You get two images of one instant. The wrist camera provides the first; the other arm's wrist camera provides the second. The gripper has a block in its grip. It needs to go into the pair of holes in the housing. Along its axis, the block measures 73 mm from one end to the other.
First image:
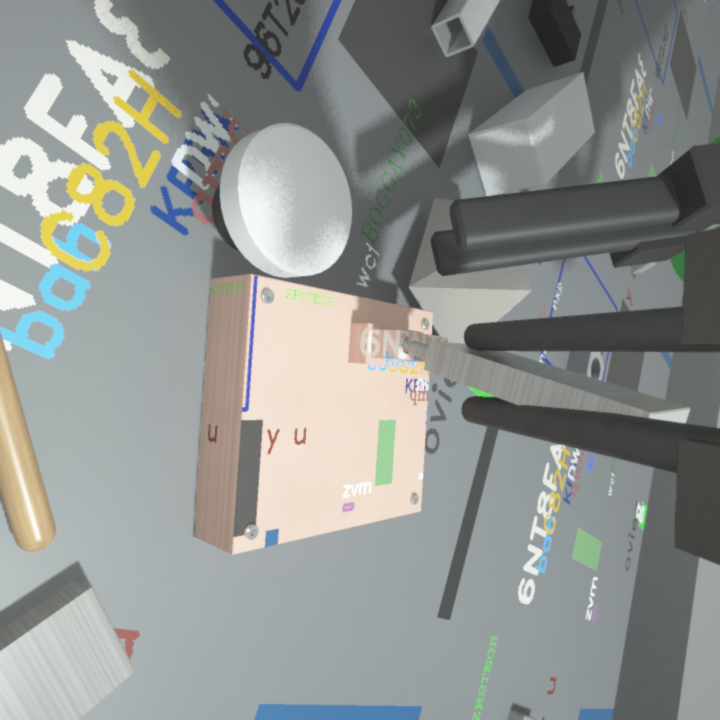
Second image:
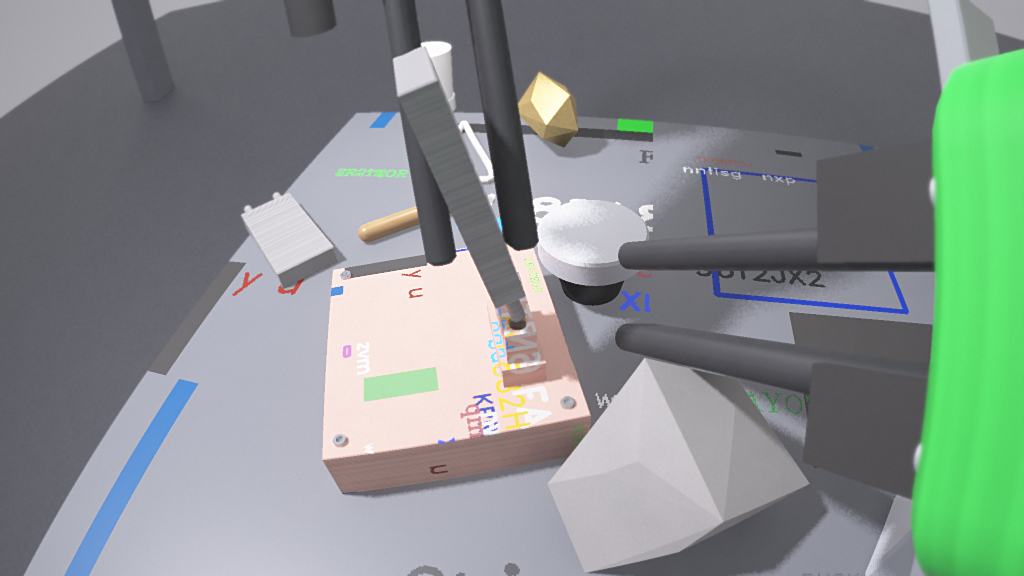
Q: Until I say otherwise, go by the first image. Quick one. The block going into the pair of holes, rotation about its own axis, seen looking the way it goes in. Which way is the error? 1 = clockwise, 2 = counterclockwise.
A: 2

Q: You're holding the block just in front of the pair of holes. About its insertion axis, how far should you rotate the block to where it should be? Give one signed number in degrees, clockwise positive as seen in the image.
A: +2.6°

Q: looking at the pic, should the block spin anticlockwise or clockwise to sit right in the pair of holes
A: clockwise

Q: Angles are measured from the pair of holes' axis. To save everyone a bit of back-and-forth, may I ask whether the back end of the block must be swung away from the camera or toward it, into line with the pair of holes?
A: Away

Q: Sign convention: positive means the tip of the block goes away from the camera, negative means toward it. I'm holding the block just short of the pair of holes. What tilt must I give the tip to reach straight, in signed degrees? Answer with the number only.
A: -2.6

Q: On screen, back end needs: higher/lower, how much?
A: Higher, 13.8°
